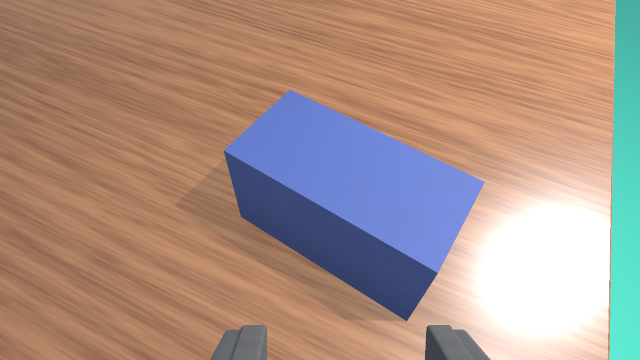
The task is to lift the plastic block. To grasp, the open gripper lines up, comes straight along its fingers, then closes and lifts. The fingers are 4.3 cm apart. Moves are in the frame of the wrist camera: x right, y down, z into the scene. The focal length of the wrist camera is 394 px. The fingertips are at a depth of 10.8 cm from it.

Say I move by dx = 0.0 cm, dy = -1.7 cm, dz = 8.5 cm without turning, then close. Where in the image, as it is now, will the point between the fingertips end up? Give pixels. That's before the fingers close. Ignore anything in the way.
(335, 244)

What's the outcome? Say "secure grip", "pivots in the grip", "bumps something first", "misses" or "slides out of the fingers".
bumps something first
